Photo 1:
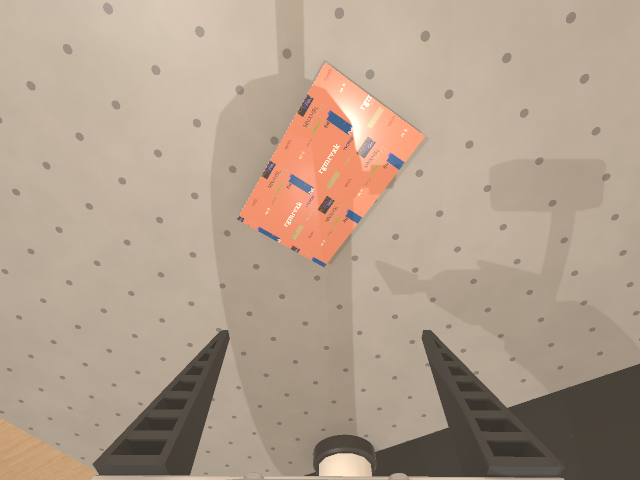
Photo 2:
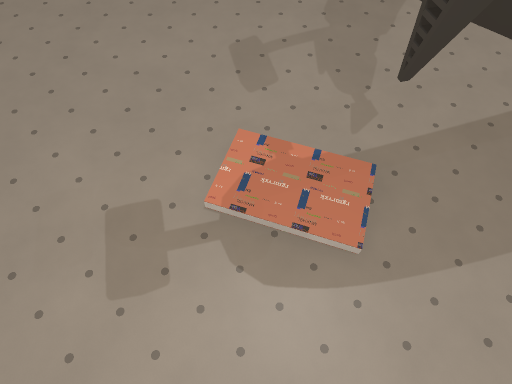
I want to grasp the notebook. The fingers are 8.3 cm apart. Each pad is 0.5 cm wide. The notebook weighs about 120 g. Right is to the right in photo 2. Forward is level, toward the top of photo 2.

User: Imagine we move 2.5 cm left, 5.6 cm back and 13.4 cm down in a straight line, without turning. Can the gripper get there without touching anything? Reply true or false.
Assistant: true
